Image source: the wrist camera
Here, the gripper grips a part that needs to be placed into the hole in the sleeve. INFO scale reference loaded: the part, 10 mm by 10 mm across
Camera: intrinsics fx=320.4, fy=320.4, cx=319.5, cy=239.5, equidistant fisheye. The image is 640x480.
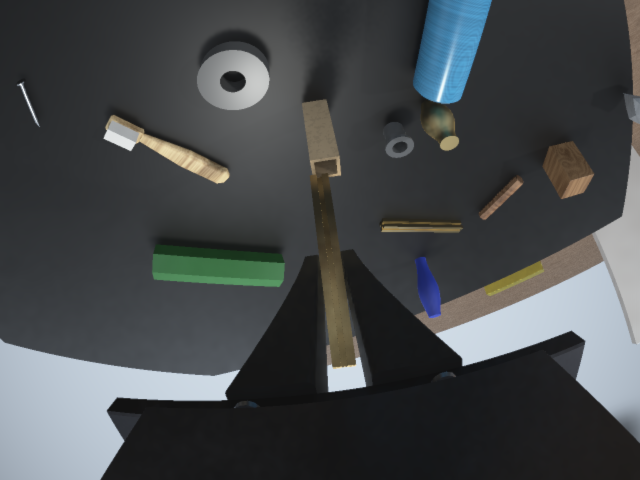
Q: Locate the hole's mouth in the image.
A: (326, 168)

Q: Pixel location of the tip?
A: (319, 179)

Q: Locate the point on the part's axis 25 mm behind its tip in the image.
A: (324, 218)

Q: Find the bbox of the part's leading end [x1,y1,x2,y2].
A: [309, 172, 329, 186]

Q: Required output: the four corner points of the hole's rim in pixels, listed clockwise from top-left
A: (313, 162), (336, 159), (337, 173), (316, 176)

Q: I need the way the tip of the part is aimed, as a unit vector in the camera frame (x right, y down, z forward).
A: [-0.11, -0.89, 0.45]

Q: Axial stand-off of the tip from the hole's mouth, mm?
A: 1 mm

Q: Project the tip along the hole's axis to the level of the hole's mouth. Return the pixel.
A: (319, 178)

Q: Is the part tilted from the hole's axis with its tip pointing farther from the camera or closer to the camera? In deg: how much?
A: 2° closer

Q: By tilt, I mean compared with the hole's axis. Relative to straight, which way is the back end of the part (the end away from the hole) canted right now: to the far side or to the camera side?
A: Far side

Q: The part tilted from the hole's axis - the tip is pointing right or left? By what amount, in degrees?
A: 1° right

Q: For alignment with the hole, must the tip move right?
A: yes

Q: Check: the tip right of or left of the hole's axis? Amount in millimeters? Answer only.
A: 4 mm left

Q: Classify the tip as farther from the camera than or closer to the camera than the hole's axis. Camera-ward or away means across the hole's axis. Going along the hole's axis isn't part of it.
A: farther

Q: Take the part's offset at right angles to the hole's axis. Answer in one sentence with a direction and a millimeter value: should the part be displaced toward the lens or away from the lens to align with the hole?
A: It should be displaced 8 mm toward the lens.

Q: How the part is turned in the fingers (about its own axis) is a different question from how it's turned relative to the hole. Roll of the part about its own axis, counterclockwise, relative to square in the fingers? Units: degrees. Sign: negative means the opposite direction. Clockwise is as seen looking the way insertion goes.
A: -1
